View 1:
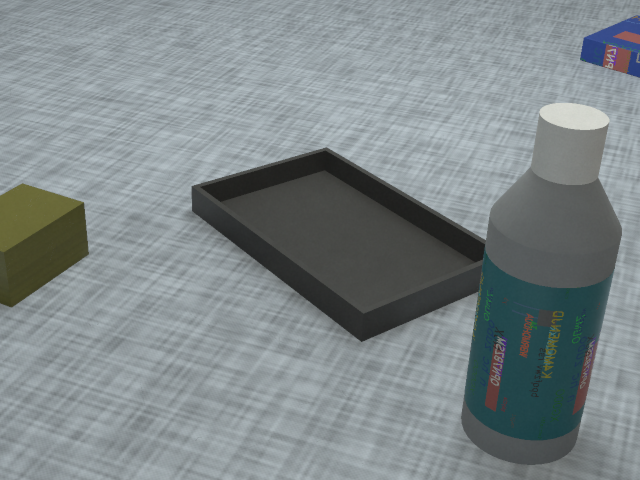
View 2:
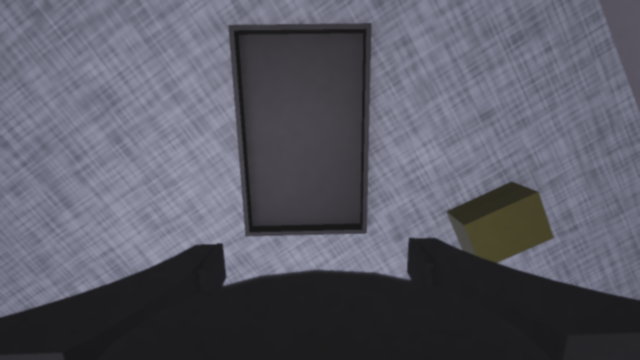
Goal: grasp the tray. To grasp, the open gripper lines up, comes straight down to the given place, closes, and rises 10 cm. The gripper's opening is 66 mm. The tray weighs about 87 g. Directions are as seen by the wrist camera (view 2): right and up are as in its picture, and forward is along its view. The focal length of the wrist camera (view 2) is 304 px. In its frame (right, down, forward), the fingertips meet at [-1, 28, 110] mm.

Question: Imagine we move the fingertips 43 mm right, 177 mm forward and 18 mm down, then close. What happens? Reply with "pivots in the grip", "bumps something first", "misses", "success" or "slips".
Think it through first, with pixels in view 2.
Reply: Open fingertips: [329, 229] and [399, 227]
Their height above the table: 13 mm
Way in: a finger hits the tray at [329, 234].
Answer: bumps something first
